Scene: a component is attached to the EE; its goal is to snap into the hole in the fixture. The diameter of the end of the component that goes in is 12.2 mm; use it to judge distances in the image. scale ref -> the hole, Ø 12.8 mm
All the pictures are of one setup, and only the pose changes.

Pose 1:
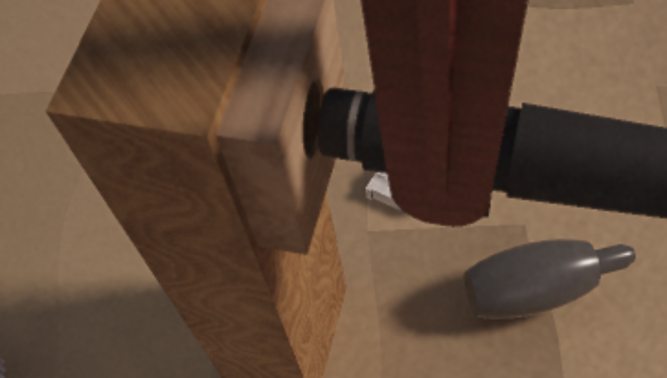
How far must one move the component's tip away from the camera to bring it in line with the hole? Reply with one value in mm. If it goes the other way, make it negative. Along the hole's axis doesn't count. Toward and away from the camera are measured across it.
-0.2
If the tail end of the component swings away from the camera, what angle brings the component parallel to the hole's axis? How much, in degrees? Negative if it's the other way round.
0
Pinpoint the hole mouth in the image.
x=313, y=119

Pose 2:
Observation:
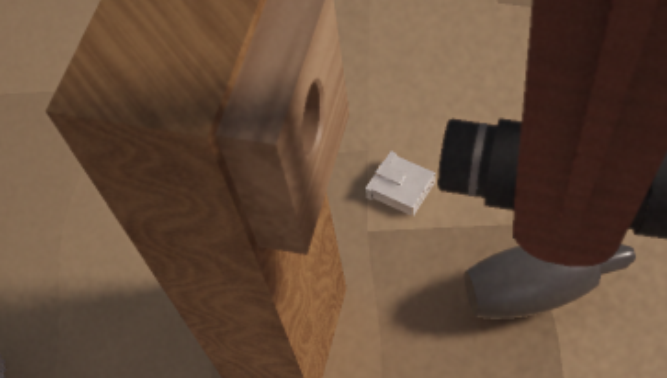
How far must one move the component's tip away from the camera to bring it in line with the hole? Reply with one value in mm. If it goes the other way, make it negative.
6.2
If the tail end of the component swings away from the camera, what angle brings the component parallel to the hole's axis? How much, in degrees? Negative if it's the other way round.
0
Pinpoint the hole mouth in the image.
x=313, y=119
